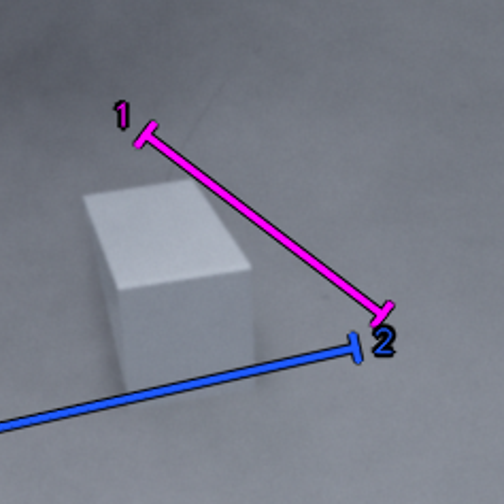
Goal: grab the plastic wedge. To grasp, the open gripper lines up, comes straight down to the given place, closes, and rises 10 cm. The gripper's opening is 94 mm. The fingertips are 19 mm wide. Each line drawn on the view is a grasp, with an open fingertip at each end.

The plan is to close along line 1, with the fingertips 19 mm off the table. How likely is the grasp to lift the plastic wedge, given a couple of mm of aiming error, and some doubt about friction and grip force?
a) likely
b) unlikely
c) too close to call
b
